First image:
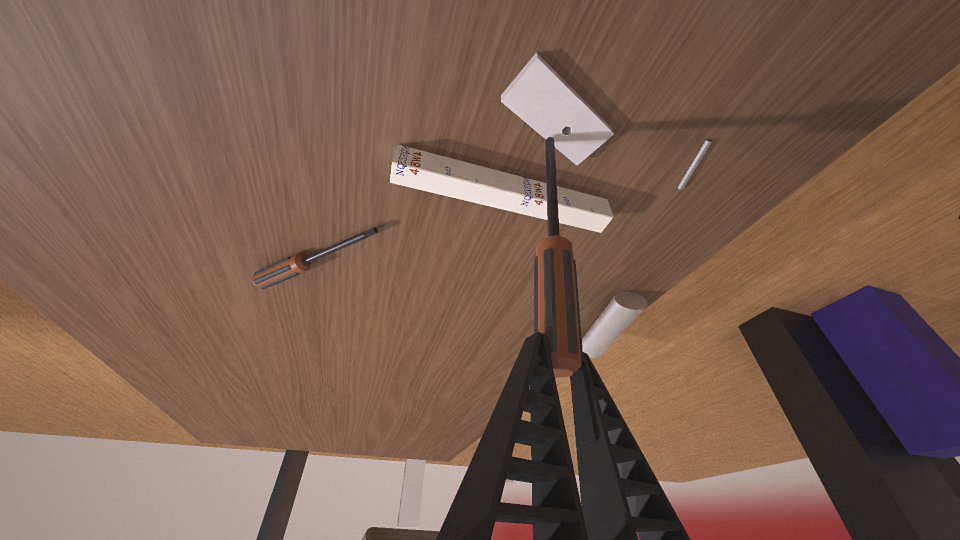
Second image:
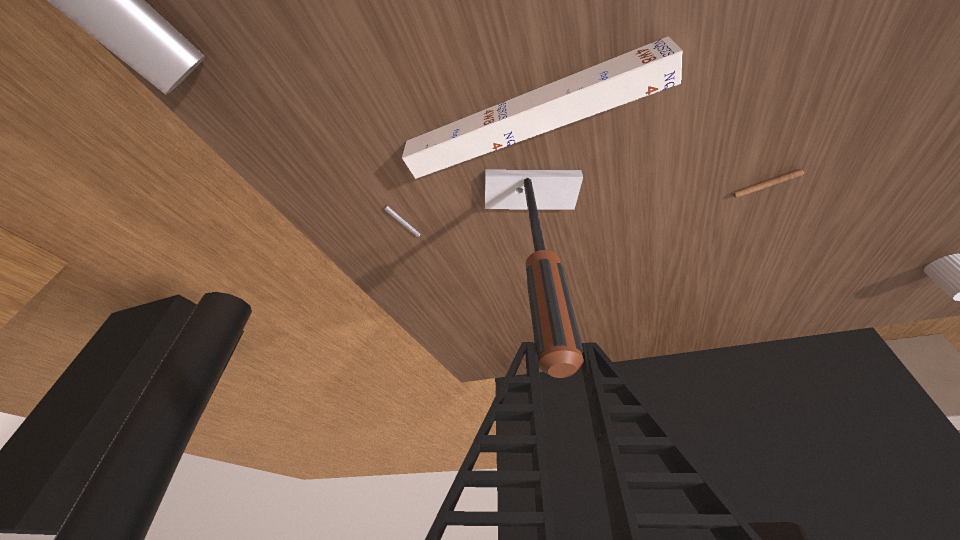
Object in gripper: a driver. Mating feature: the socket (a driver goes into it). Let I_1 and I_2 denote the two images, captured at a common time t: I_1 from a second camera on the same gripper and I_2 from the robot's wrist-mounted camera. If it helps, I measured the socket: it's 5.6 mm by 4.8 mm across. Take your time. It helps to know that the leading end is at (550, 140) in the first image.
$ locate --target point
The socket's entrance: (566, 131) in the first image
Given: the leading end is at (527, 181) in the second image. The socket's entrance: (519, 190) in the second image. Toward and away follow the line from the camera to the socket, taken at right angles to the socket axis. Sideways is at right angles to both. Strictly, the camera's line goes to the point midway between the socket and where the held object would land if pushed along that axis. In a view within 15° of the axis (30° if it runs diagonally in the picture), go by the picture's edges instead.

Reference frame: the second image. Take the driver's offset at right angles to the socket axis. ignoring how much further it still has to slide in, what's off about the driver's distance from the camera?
it's too close
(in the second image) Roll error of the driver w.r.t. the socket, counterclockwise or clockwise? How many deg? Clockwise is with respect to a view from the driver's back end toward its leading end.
Unclear from this view: probably between 16° clockwise and 12° counterclockwise. A closer look or another angle would help.
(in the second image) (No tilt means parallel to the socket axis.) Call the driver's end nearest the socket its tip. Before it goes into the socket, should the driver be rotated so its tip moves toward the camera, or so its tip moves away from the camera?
It should be rotated so its tip moves toward the camera.
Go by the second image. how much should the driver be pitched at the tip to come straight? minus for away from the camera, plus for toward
+7°
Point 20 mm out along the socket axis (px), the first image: (572, 150)
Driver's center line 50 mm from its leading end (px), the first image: (552, 202)
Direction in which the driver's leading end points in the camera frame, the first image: [0.09, -0.83, 0.56]
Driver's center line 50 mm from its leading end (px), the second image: (535, 227)
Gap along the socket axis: 2.1 mm
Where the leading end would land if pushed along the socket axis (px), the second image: (527, 179)
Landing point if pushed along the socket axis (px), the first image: (549, 138)
